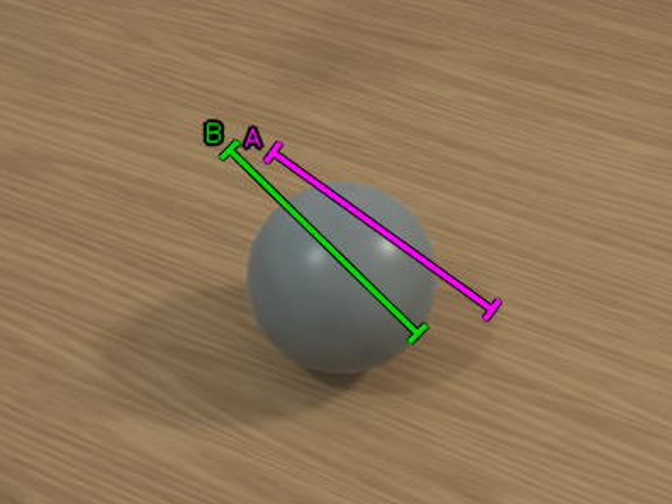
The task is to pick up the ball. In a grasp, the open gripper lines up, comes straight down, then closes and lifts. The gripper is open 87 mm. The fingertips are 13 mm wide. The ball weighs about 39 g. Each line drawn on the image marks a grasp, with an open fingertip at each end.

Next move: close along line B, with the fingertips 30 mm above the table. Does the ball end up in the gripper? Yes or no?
Yes
